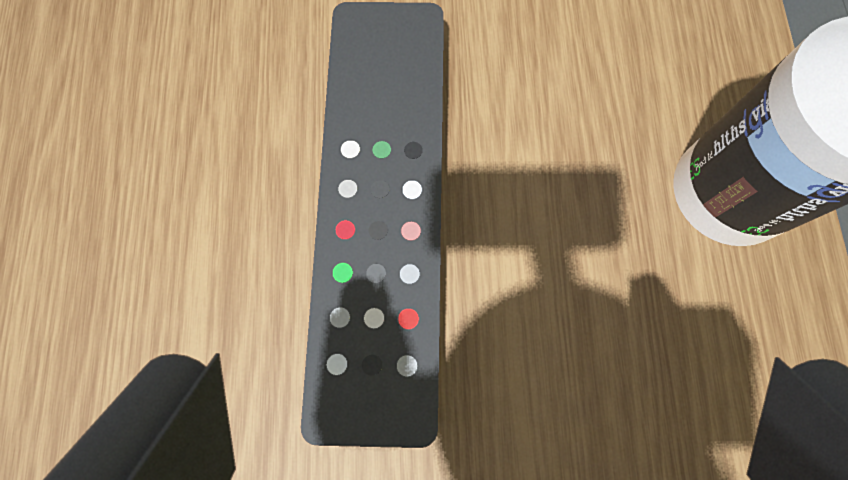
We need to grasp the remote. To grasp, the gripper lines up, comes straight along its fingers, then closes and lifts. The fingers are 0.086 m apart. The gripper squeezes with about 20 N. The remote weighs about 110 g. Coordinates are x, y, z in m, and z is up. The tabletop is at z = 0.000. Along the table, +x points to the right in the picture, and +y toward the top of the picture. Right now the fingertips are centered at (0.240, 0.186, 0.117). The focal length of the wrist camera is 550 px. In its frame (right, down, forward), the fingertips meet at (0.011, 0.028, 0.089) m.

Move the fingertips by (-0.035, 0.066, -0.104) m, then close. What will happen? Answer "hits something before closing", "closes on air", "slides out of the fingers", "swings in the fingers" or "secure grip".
secure grip

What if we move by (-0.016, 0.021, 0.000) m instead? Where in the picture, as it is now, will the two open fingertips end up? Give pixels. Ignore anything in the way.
(149, 284) and (646, 287)

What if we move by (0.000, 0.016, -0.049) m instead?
(301, 341) and (639, 343)
